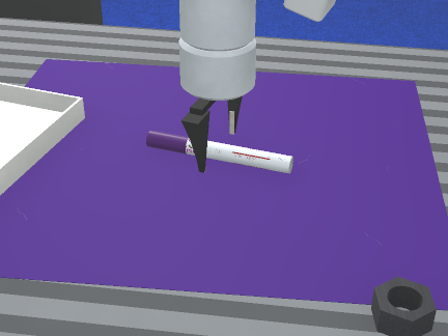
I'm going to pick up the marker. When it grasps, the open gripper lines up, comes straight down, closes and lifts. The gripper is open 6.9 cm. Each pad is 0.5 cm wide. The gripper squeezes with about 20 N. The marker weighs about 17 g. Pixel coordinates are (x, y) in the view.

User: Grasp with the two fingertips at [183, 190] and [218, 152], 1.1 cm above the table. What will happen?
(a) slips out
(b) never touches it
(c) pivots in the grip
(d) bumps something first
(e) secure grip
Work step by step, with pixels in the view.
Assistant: Way in: a finger hits the marker at [218, 146].
Answer: d
